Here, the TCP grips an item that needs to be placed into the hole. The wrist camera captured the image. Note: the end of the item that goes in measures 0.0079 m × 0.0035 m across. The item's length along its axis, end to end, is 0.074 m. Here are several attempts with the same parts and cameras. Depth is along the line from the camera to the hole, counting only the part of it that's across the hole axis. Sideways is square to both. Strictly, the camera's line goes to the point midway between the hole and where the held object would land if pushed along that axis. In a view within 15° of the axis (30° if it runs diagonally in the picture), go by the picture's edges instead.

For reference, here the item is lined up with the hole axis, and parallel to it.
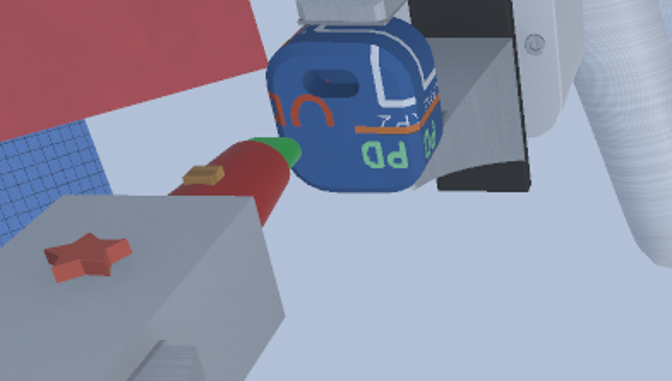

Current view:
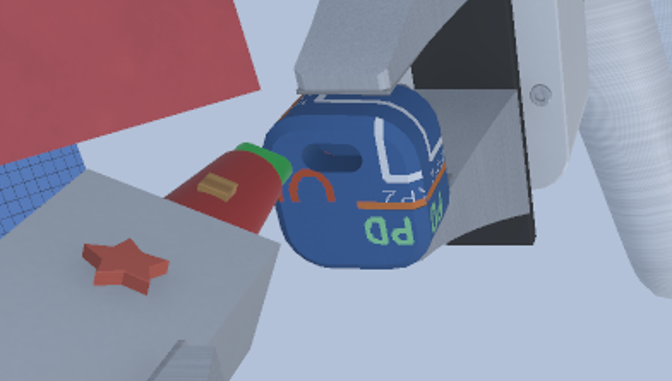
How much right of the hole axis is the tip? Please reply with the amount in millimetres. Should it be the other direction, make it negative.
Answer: -6

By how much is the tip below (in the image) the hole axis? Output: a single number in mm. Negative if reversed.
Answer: -4

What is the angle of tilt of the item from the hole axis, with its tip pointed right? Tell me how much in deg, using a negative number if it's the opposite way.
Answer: -1

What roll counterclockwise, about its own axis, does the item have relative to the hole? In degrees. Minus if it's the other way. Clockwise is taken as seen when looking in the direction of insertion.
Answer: -26
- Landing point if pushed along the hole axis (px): (287,133)

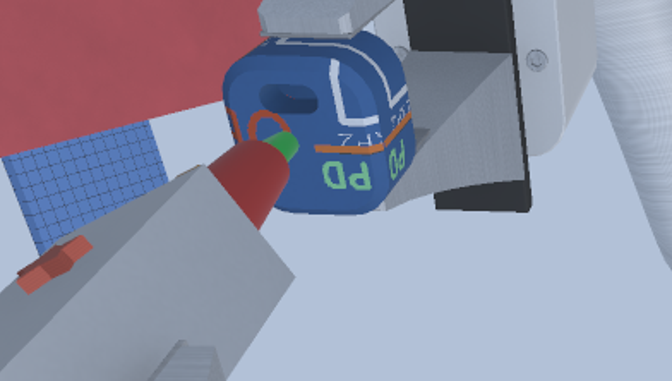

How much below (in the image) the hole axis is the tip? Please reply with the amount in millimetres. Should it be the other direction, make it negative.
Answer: 4

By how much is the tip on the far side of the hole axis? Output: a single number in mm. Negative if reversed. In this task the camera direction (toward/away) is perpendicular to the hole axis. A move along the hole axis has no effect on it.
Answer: -2

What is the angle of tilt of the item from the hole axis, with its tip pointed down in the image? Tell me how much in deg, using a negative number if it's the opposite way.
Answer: -2

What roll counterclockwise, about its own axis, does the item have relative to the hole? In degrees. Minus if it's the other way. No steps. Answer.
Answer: 26
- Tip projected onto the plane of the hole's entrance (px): (313,111)

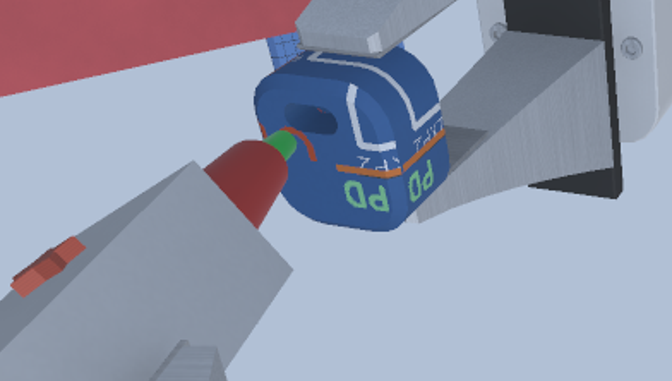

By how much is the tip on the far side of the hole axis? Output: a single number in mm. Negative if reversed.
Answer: -3

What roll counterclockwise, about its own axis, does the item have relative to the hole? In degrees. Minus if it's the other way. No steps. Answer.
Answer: 30
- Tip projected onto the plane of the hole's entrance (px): (324,109)

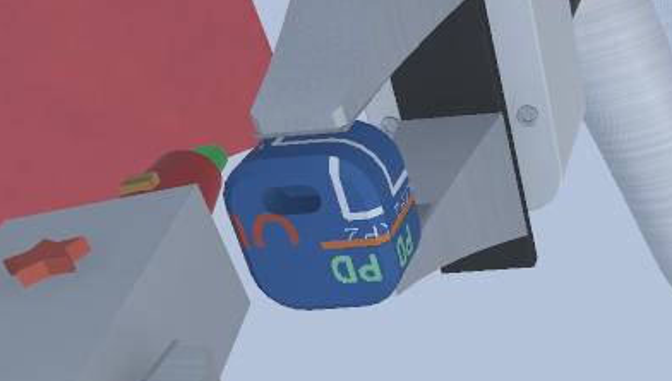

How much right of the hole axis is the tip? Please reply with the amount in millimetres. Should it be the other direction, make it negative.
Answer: -13

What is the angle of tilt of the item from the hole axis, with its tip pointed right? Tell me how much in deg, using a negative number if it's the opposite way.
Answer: -6

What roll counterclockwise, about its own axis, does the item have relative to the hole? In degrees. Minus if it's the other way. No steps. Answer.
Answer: 3
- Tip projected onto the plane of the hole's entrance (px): (215,143)

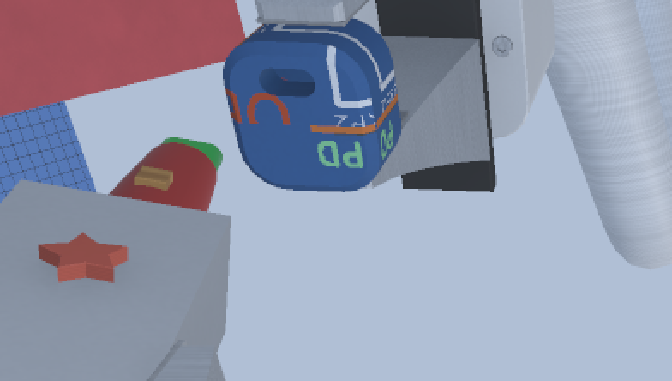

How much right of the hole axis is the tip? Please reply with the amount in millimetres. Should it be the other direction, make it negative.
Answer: -3

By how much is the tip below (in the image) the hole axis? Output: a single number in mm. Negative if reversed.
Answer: 0

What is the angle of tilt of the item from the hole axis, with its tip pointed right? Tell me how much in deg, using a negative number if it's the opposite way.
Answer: -10

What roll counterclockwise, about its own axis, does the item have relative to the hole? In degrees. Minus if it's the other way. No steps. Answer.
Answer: -15
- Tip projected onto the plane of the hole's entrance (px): (266,79)

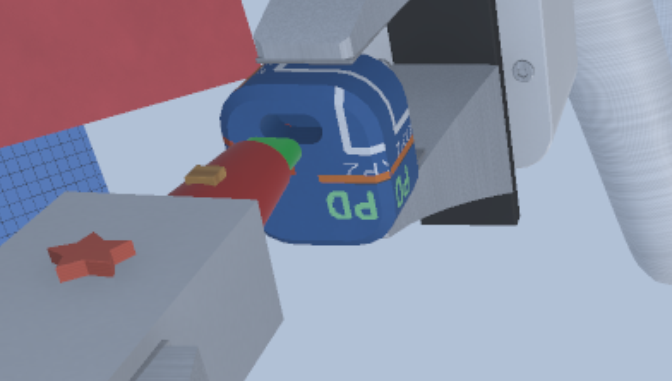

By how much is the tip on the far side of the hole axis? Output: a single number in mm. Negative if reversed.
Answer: 0

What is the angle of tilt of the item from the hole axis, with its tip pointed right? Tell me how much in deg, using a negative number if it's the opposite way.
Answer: 0

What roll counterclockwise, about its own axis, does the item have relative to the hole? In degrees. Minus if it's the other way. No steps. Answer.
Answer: -2
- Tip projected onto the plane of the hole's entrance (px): (290,129)

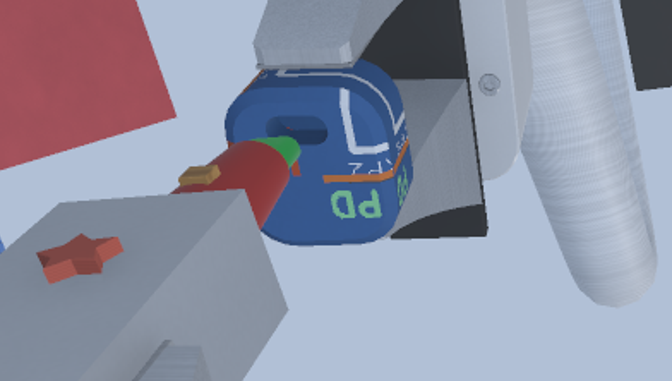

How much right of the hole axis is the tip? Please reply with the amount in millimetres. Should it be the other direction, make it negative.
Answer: 0

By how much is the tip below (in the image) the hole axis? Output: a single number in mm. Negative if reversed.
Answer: -2

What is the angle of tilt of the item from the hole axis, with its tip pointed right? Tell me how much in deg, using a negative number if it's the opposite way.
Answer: 5

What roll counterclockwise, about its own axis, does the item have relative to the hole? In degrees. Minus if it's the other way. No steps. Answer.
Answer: 5
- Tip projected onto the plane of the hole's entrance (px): (294,120)
